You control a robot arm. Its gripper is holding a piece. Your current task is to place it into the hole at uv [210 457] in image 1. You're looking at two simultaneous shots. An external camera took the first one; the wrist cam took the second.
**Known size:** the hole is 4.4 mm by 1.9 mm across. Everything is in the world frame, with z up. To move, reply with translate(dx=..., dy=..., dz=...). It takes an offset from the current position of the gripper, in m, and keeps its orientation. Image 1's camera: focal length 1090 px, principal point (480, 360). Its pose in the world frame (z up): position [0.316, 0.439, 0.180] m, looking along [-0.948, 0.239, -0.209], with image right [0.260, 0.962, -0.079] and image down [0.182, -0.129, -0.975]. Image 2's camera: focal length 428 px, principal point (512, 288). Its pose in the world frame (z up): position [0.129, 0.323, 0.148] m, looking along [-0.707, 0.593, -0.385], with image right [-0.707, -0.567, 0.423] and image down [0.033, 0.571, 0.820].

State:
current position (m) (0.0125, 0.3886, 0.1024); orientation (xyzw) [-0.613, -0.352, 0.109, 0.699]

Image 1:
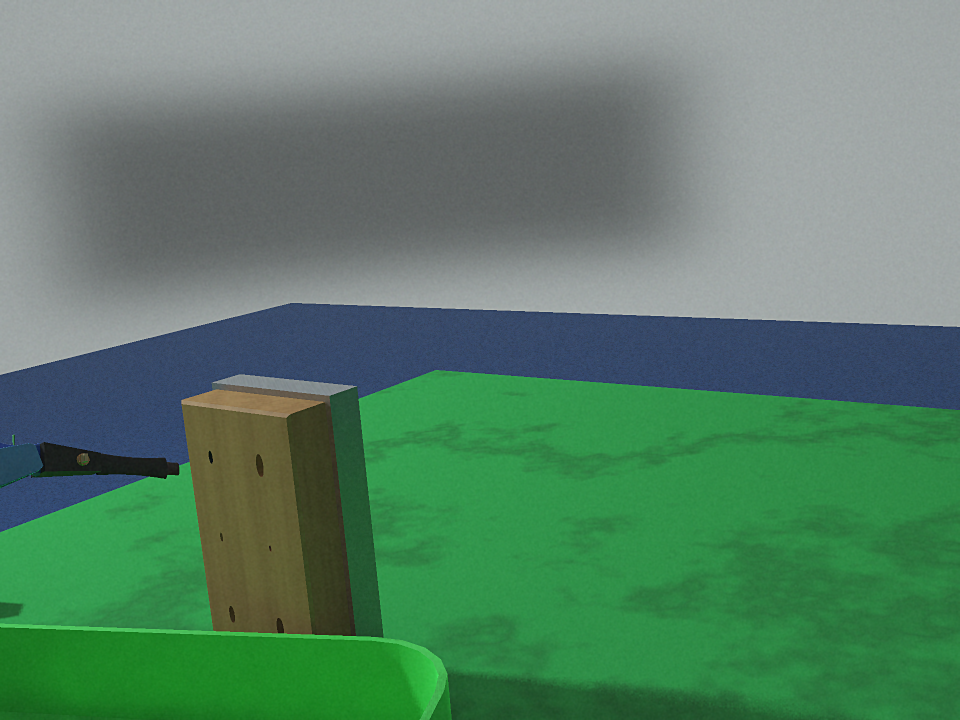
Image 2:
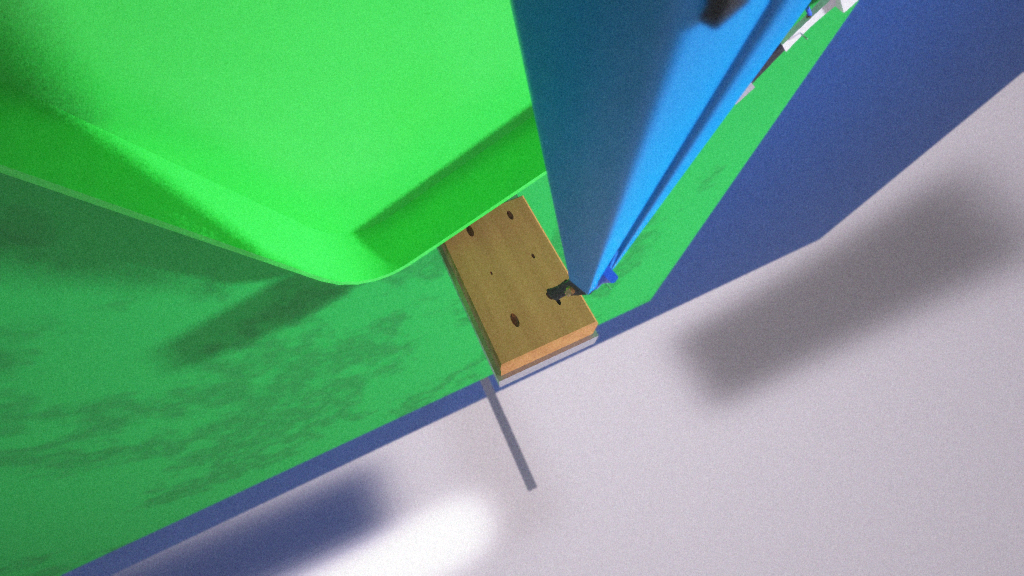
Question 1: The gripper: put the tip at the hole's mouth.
translate(dx=-0.0180, dy=0.0097, dz=-0.0028)
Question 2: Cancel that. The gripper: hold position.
translate(dx=0.0000, dy=0.0000, dz=0.0000)
